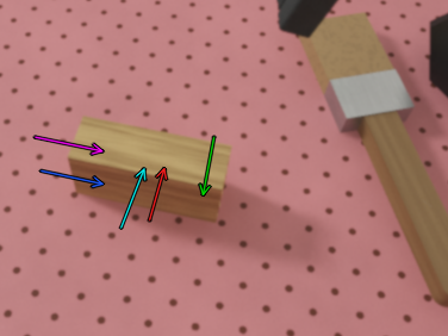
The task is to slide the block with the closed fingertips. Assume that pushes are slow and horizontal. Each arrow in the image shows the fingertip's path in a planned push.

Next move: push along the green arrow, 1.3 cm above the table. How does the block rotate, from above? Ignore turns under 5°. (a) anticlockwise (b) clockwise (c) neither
b
